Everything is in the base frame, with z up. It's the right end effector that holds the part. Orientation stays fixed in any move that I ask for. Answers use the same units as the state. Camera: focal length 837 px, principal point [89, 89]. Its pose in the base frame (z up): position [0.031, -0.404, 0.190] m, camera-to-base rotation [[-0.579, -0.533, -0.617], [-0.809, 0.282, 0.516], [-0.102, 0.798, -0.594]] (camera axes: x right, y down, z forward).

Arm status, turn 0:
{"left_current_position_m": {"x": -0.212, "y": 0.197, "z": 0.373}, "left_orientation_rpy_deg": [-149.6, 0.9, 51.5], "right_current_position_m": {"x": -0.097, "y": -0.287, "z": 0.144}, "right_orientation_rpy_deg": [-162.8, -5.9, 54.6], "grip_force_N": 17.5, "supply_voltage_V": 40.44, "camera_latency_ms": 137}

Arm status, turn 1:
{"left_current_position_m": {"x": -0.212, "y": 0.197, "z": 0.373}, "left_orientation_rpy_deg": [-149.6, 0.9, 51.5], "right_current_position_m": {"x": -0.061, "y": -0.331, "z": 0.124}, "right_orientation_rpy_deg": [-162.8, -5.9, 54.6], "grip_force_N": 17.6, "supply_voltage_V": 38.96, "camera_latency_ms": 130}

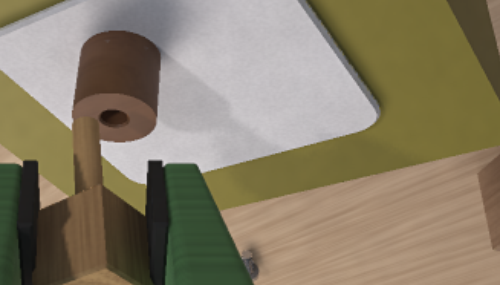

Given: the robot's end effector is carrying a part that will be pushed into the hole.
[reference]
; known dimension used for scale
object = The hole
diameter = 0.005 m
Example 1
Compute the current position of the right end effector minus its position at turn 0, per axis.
{"x": 0.036, "y": -0.044, "z": -0.020}

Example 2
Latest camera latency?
130 ms

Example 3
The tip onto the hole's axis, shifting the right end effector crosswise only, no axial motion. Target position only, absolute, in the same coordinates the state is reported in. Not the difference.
{"x": -0.070, "y": -0.330, "z": 0.124}

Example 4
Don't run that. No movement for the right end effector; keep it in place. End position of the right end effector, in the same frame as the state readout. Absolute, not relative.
{"x": -0.061, "y": -0.331, "z": 0.124}
